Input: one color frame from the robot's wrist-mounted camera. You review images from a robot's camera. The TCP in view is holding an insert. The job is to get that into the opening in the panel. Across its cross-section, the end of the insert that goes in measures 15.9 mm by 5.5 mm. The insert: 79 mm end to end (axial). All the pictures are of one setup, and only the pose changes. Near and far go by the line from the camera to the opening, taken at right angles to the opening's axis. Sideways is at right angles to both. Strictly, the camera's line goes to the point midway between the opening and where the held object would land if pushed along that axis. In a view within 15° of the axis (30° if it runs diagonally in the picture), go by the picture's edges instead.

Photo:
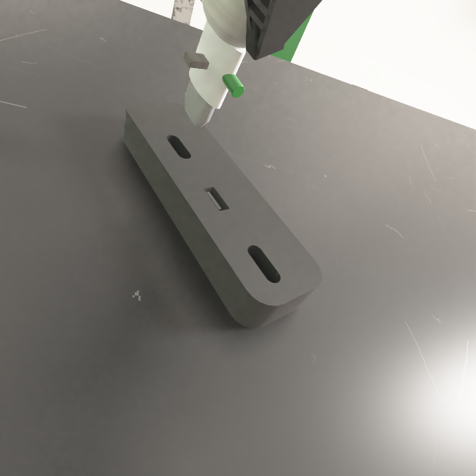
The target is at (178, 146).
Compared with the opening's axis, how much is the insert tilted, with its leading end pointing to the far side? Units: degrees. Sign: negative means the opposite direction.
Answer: 7
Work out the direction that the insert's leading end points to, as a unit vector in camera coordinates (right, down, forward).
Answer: [-0.42, 0.52, 0.74]

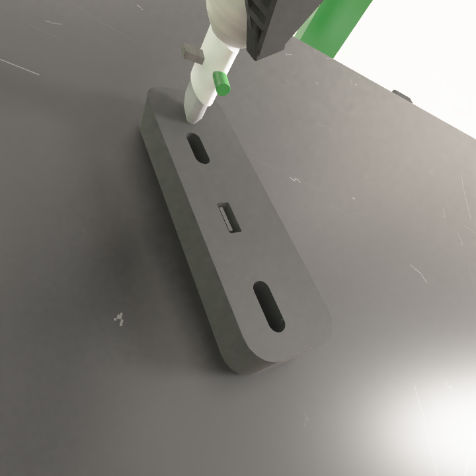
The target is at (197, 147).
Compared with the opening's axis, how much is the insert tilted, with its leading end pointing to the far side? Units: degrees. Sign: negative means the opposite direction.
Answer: 3
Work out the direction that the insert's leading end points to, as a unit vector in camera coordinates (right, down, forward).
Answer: [-0.46, 0.48, 0.74]

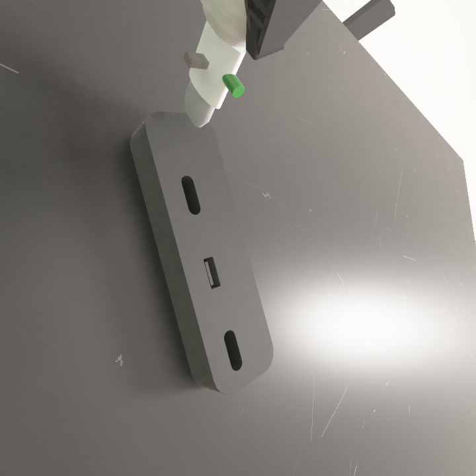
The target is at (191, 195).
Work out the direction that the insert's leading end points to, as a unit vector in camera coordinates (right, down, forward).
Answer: [-0.42, 0.52, 0.74]

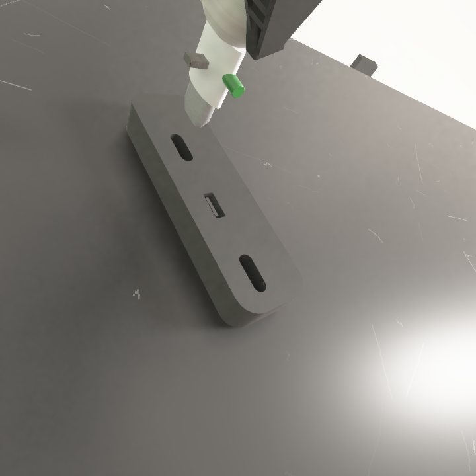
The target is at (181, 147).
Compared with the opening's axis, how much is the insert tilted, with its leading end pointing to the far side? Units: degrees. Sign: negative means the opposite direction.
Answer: 0
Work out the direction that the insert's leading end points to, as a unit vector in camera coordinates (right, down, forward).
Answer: [-0.42, 0.52, 0.74]
